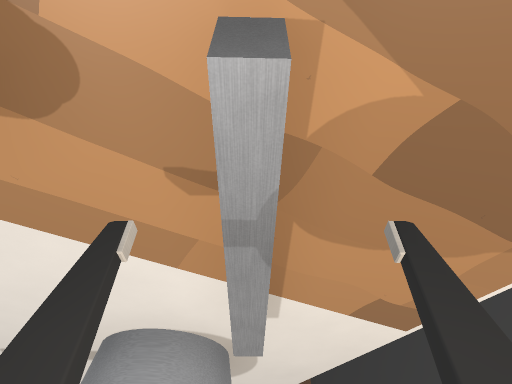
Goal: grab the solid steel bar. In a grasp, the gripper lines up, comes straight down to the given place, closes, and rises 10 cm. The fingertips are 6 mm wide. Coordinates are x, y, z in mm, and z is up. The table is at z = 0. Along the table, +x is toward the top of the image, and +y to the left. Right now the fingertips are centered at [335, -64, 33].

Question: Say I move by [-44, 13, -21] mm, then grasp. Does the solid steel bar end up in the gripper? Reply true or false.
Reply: true

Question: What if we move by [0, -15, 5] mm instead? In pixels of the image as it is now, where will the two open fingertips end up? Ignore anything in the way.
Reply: [173, 236] and [431, 236]

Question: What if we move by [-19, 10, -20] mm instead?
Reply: [135, 217] and [338, 217]

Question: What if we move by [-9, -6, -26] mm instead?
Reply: [170, 192] and [377, 192]

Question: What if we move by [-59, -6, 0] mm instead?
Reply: [178, 299] and [364, 299]
